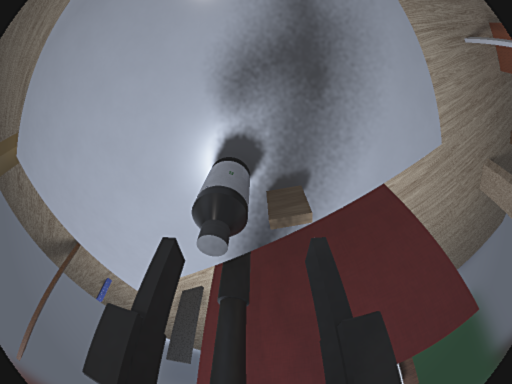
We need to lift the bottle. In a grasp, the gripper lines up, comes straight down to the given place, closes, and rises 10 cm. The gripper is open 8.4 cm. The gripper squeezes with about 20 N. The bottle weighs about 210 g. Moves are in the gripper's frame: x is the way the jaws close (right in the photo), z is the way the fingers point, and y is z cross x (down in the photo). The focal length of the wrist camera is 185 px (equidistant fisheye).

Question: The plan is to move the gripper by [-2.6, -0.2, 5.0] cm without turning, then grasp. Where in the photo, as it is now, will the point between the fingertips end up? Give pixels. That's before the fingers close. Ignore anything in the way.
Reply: [215, 203]

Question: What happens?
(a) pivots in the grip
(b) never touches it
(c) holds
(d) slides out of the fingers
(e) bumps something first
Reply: b
